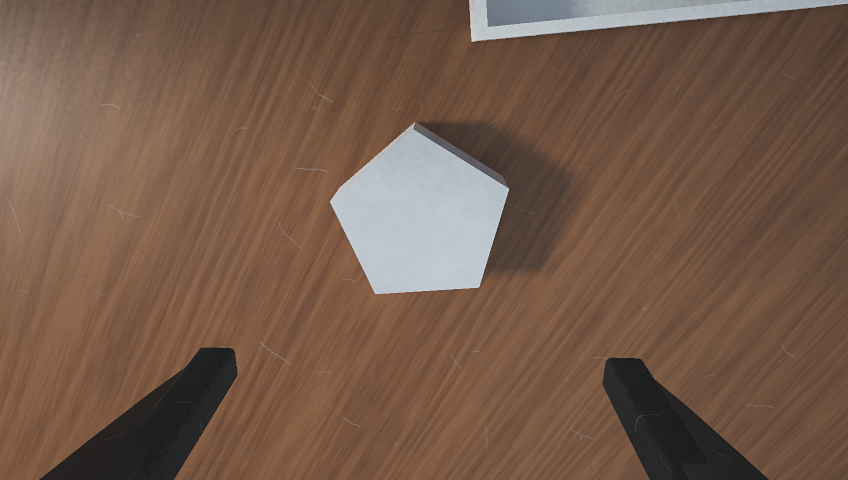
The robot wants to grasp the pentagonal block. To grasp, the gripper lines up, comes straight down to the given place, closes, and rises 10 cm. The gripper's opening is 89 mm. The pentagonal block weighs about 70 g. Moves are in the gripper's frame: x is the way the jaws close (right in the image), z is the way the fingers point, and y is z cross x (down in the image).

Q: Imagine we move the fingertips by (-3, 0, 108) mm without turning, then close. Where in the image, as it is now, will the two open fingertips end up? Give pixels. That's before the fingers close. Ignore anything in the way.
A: (318, 223) and (522, 227)

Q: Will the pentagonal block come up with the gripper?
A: Yes.

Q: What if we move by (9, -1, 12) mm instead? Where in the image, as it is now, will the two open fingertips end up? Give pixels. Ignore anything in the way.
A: (287, 333) and (625, 341)

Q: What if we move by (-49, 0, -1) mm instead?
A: (34, 359) and (399, 369)

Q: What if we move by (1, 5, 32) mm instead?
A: (278, 317) and (572, 324)

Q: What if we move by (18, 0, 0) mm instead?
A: (312, 364) and (680, 373)

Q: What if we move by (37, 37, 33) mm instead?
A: (398, 406) and (672, 413)

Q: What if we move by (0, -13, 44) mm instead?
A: (283, 248) and (566, 254)

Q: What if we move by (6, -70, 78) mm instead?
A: (313, 54) and (578, 59)
